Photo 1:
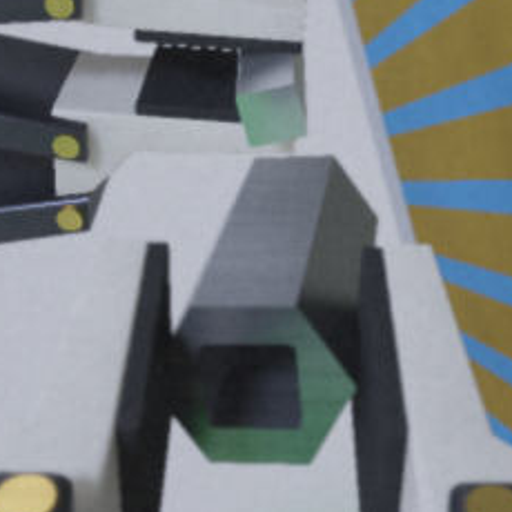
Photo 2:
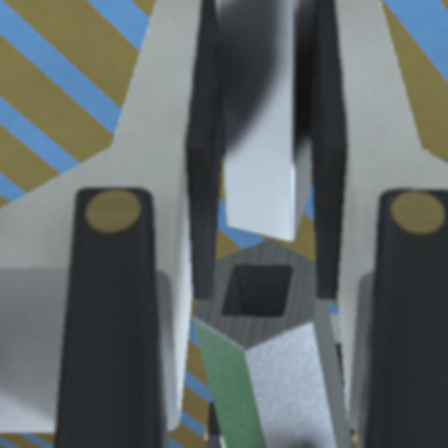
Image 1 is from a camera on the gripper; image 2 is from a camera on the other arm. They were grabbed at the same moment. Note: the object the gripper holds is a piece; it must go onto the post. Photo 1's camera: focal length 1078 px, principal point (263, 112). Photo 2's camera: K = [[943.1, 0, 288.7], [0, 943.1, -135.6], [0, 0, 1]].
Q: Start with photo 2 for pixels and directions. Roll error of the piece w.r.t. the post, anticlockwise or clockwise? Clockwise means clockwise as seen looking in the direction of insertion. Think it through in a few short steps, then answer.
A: Across its leading end, its midline runs from (200, 288) to (316, 291)
Matched to the post, that would run from (202, 282) to (315, 297)
So it's rolled about 7° clockwise
Final answer: clockwise
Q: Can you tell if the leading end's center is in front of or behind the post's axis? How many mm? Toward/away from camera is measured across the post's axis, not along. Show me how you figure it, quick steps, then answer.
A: Photo 2: leading end at (257, 289), post at (269, 204)
Photo 1: leading end at (300, 218), post at (272, 116)
Let g be the gap along the axis, d the offset away from photo 2's camera, and s the offset to the right in photo 2
s ≈ -1.8 mm
In photo 2 it looks 12.3 mm out along the axis: 0.63 g - 0.78 d - 0.01 s = 12.3
In photo 1 it looks 4.0 mm across the axis (right is positive): 1.0 d + 0.07 s = 4.0
Solving: g = 24.6 mm, d = 4.1 mm
Final answer: behind, 4.1 mm
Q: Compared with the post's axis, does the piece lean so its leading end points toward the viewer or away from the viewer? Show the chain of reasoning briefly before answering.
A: Leading end at (257, 289)
30 mm back along its center line: (286, 423)
If it were straight, that would be at (260, 398)
The difference has a component of 27.7 px toward the viewer
At about 6.04 px/mm, that's 27.7 / 6.04 = 4.6 mm
Its back end leans asin(4.6 / 30) = 9° that way, so its leading end points away from the viewer
Final answer: away
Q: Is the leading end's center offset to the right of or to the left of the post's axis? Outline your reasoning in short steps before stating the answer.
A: Leading end at (257, 289), post at (269, 204)
Gap along the axis ≈ 24.7 mm
Pushed straight on, it lands at (255, 180)
Its miss has a component of 13.1 px to the left
Scale that way ≈ 7.24 px/mm
Offset = 13.1 / 7.24 = 1.8 mm
Final answer: left
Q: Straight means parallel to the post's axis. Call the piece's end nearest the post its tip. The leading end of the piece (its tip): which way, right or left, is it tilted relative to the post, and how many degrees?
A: Left, 8°
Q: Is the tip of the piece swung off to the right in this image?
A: No.
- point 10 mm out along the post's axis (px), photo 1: (271, 149)
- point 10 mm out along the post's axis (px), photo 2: (269, 251)
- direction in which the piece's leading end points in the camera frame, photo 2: [-0.15, -0.91, -0.39]
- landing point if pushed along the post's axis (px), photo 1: (297, 128)
